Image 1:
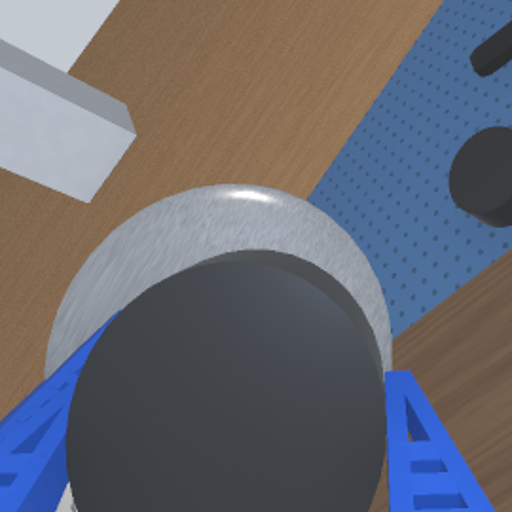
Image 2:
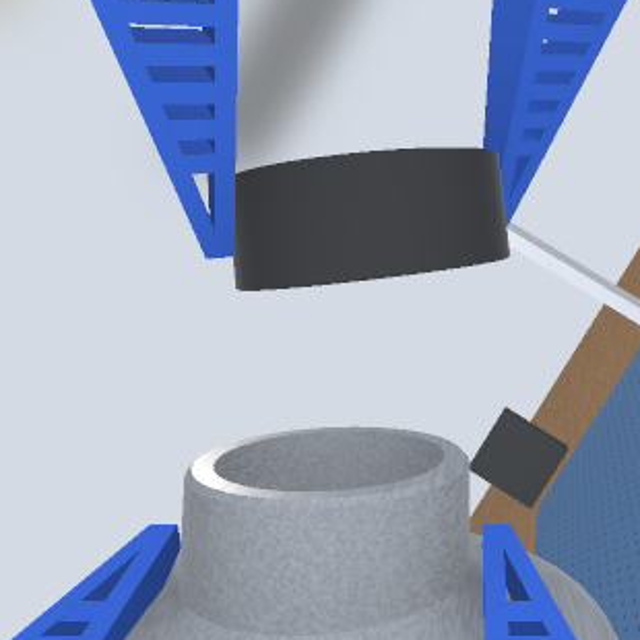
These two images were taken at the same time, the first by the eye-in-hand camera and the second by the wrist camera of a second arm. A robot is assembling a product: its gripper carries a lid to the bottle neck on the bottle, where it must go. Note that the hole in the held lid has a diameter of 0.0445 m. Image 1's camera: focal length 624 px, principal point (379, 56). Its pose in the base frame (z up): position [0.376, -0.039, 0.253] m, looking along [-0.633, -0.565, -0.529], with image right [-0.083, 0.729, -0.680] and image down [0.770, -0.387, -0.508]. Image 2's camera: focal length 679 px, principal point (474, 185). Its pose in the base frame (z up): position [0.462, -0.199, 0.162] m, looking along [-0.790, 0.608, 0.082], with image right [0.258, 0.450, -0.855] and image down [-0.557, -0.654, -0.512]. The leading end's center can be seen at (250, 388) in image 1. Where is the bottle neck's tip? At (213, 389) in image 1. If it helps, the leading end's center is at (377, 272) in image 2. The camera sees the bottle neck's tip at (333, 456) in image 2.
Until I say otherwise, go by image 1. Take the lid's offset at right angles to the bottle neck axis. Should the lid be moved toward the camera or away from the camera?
away from the camera
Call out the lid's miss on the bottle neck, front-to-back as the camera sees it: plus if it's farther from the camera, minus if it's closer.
-10 mm
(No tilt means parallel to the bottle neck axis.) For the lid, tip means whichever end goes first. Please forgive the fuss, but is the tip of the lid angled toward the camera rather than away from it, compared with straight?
Yes
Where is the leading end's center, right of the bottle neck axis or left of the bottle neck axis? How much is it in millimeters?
Right, 7 mm
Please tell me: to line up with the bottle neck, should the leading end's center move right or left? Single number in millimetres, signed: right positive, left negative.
-7
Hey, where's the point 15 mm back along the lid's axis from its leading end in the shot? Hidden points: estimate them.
(232, 419)
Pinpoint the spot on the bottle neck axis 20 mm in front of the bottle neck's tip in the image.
(201, 422)
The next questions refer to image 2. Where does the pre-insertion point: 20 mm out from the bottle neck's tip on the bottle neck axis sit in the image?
(336, 327)
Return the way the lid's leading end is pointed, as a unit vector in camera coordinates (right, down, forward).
[0.11, 0.99, -0.07]
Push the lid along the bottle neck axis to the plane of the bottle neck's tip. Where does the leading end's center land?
(373, 438)
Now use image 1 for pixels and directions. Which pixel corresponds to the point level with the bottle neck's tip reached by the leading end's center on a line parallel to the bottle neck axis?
(258, 347)
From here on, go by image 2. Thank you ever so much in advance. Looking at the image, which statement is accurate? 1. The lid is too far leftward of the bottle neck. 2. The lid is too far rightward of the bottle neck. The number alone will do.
2
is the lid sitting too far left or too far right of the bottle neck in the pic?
too far right
